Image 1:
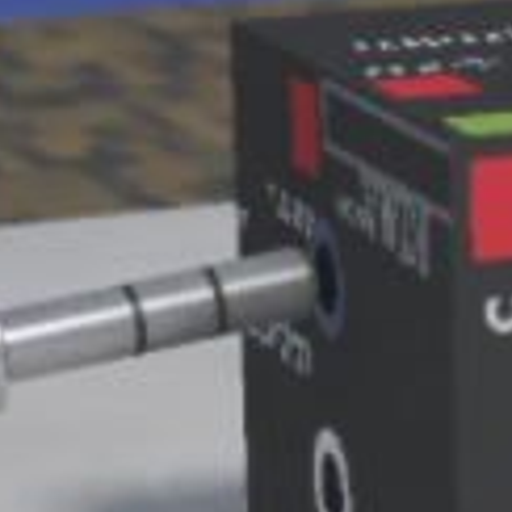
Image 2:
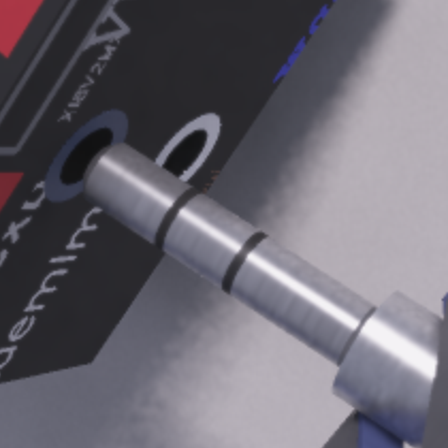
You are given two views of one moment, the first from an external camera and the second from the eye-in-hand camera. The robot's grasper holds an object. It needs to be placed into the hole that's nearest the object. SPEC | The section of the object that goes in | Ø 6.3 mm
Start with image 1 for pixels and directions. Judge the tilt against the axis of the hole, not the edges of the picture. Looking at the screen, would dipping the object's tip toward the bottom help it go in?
Yes
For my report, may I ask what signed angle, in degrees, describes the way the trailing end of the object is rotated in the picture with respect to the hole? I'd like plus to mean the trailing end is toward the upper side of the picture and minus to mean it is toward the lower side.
-6°
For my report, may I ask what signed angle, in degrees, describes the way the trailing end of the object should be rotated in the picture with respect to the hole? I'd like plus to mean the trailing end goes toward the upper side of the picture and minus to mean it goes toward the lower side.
+6°
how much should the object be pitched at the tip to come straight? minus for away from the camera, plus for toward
+4°
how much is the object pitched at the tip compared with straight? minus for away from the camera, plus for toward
-4°
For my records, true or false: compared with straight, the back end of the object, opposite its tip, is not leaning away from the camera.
True
